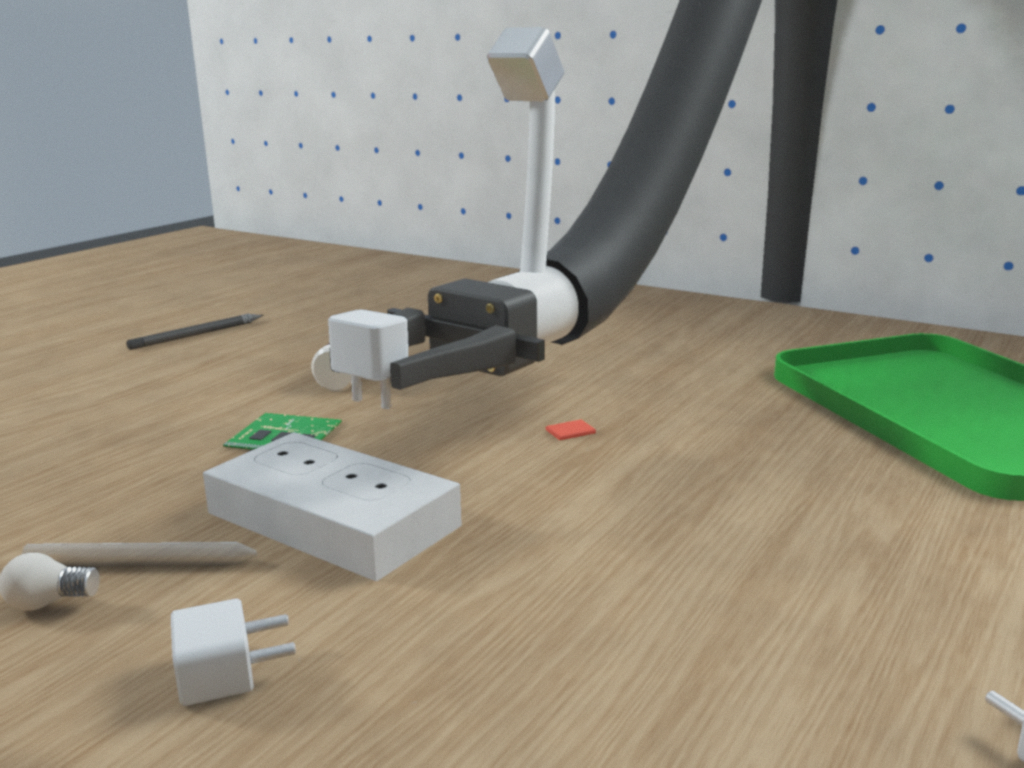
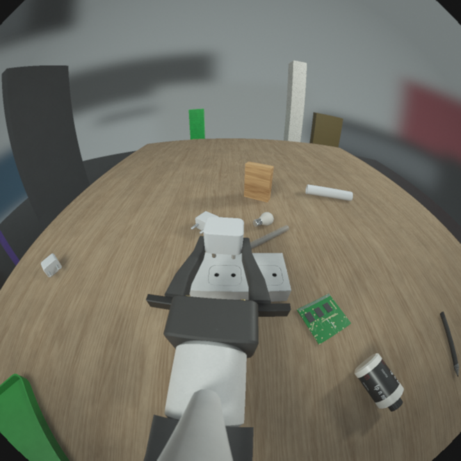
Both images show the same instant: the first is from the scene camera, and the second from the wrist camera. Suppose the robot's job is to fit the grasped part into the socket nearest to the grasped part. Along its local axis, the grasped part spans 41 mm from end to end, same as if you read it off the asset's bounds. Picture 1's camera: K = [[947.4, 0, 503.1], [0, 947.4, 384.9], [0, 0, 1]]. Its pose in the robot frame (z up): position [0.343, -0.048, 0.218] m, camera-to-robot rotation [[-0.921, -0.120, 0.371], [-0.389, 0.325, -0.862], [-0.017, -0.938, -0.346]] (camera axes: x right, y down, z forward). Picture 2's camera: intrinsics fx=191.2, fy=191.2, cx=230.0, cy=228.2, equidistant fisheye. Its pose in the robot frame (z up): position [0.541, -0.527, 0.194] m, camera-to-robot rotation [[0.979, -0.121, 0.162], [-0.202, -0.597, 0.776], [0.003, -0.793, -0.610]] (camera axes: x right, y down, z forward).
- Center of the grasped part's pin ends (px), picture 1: (371, 404)
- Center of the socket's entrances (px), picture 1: (366, 481)
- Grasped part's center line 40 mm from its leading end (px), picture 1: (367, 319)
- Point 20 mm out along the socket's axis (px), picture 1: (363, 442)
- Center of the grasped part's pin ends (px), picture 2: (223, 257)
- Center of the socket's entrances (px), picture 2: (224, 275)
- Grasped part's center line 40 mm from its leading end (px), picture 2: (224, 226)
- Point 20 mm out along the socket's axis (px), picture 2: (224, 263)
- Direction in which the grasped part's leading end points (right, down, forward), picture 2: [-0.03, 0.76, 0.65]
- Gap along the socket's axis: 36.5 mm
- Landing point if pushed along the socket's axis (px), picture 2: (224, 279)
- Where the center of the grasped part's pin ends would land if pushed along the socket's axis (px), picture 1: (376, 475)
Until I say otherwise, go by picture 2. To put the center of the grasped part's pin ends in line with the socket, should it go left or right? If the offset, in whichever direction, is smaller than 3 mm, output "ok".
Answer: ok
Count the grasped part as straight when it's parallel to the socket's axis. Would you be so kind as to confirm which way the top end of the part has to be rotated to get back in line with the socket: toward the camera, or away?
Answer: Away
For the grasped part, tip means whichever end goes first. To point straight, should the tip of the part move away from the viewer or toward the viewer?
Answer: toward
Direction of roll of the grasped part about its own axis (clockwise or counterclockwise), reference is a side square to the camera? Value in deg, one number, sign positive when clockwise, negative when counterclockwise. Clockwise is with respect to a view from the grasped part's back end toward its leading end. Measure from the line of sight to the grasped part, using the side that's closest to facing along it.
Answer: 4
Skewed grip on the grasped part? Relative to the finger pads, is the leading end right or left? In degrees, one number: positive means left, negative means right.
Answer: 2
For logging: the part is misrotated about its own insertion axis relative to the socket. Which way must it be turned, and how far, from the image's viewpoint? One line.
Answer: counterclockwise 2 degrees
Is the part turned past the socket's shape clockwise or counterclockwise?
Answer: clockwise
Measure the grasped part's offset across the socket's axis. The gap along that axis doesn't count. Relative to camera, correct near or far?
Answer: Far
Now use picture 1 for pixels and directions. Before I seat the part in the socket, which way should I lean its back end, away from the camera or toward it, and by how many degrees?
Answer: Toward the camera, by 4 degrees.
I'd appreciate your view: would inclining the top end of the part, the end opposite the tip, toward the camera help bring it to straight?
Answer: Yes
